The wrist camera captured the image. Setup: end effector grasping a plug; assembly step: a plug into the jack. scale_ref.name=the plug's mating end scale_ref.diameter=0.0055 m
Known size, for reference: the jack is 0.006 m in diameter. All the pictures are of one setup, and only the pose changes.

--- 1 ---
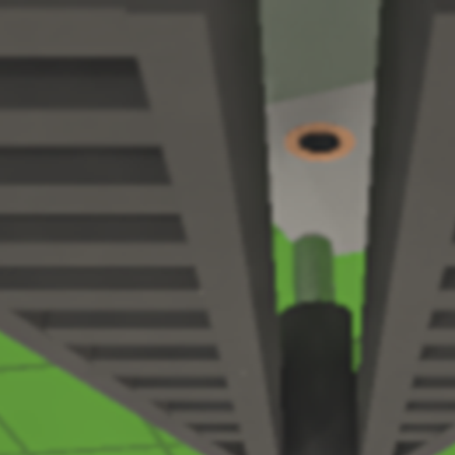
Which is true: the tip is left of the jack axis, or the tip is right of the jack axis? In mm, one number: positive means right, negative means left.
-1.0
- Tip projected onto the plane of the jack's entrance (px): (312, 144)

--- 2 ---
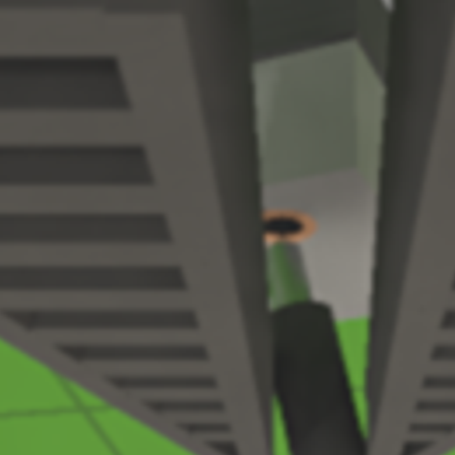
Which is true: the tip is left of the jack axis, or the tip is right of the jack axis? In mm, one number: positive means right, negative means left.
-0.2
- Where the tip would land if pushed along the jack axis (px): (280, 220)

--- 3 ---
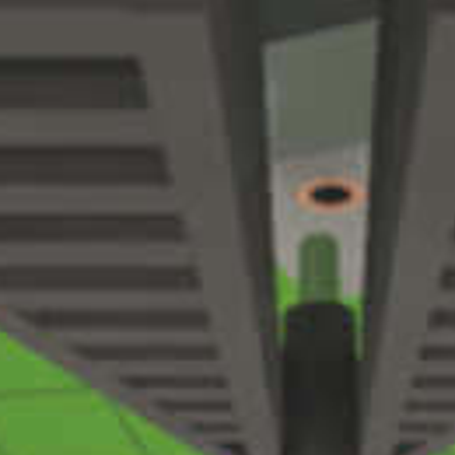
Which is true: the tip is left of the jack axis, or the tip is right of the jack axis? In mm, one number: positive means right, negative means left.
-1.6
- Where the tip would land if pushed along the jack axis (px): (319, 172)

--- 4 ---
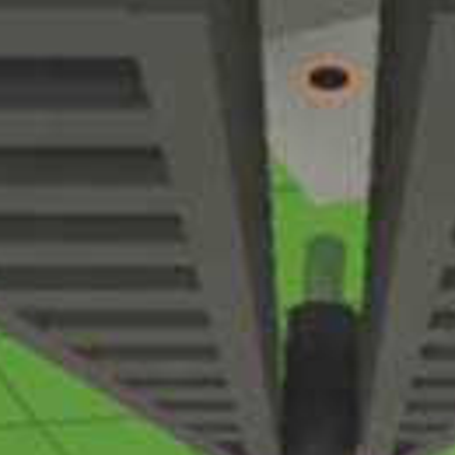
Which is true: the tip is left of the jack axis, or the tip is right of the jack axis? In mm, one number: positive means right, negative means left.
-0.5
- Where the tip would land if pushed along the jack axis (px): (325, 70)

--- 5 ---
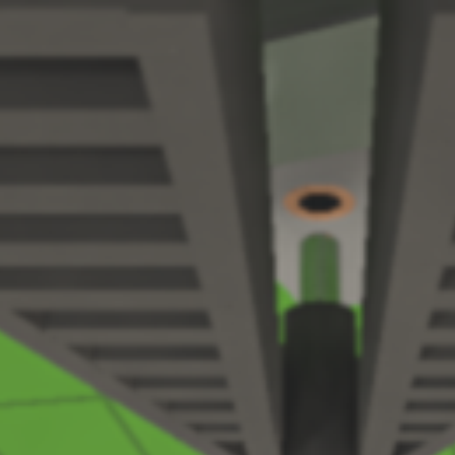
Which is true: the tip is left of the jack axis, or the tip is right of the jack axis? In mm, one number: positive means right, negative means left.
0.0
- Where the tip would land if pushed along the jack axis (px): (319, 202)

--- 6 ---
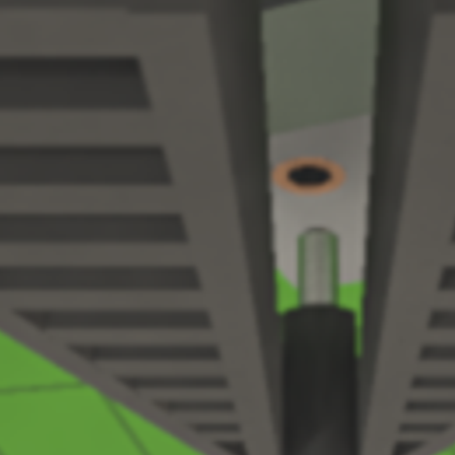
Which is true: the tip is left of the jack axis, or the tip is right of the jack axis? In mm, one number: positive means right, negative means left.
1.1
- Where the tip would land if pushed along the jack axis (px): (317, 176)

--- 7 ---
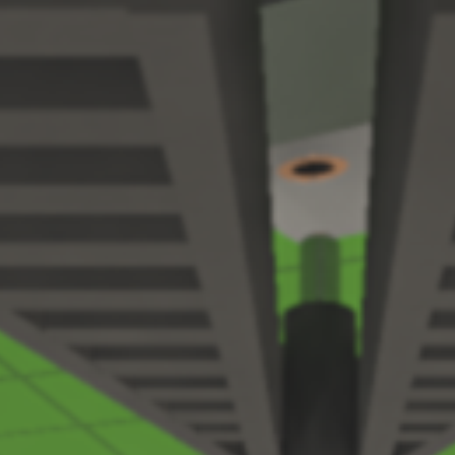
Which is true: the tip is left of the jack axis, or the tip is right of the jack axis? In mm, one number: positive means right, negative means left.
0.0
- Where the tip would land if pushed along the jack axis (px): (312, 163)

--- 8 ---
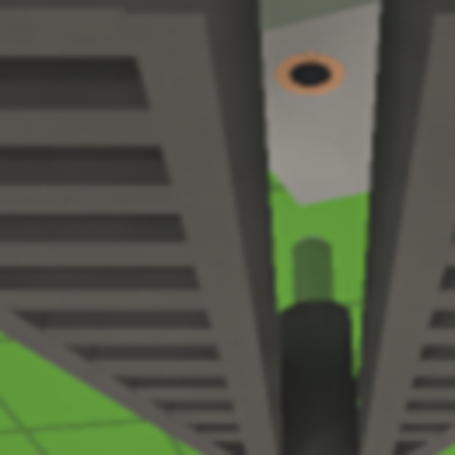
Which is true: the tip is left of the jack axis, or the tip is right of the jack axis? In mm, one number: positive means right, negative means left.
0.0
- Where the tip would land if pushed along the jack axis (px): (309, 90)
